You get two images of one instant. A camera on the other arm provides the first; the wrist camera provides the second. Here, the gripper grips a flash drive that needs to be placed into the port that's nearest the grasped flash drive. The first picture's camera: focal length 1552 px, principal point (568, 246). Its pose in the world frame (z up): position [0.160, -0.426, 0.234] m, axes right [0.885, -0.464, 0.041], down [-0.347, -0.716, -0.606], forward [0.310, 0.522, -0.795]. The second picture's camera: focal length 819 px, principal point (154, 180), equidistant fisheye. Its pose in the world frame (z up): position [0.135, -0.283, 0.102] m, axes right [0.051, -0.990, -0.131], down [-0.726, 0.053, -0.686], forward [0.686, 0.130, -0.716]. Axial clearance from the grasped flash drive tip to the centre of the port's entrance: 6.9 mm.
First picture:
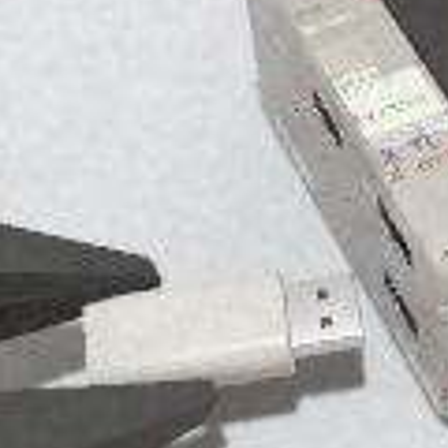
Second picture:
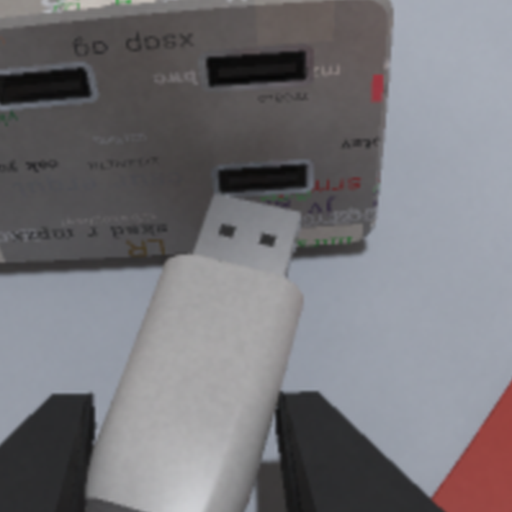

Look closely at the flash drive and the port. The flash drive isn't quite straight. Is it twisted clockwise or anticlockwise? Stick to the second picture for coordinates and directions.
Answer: clockwise

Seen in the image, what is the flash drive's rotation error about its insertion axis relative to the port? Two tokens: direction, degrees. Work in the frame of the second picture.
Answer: clockwise 5.7

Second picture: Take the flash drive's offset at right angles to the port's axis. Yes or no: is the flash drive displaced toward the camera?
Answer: Yes

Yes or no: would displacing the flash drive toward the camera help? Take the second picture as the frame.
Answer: No

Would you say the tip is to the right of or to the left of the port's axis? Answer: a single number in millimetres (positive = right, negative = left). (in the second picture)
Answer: -1.2

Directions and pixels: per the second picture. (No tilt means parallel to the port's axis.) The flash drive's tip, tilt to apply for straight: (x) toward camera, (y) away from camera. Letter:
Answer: y

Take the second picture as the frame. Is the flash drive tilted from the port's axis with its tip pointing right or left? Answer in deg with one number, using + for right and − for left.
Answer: 16.5

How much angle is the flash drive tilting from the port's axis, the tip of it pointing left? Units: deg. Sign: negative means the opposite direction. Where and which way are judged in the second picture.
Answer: -16.5
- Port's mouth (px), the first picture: (400, 302)
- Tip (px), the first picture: (359, 309)
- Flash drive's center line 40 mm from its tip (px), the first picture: (116, 349)
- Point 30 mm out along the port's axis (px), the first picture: (232, 370)
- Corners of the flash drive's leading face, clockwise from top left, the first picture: (353, 272), (355, 285), (365, 346), (363, 333)
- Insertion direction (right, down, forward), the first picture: [0.88, -0.36, 0.32]
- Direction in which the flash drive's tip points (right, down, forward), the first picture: [0.98, -0.16, 0.14]
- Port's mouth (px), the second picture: (263, 178)
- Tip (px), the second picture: (256, 212)
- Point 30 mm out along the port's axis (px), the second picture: (276, 366)
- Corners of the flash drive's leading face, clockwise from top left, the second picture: (213, 191), (302, 211), (299, 232), (213, 212)
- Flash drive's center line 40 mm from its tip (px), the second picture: (165, 493)
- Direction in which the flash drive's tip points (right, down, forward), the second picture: [0.31, -0.73, 0.60]
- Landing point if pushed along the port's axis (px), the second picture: (254, 174)
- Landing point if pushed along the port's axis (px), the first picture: (396, 294)
